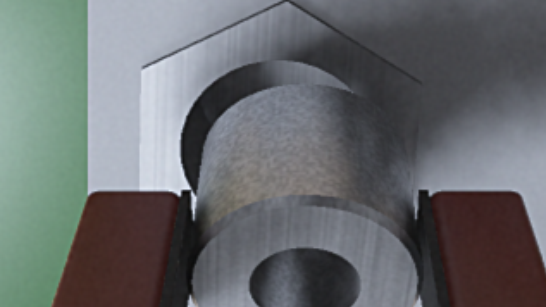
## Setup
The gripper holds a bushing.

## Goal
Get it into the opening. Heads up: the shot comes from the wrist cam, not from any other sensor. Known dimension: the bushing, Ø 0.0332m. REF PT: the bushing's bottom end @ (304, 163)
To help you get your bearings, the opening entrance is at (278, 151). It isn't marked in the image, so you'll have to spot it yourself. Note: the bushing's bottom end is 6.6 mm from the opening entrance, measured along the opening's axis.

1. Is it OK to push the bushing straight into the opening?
No. Swing the bushing's rear end 14.1° towards the camera, pivoting on its leading end. Move the bushing 4.5 mm left and 1.8 mm away from the camera. Then push it straight in.

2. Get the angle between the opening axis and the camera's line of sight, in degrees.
30.6°

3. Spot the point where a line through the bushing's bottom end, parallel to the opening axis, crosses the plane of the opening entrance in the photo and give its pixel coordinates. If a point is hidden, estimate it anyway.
(304, 142)

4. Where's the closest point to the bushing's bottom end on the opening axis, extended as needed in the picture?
(276, 173)
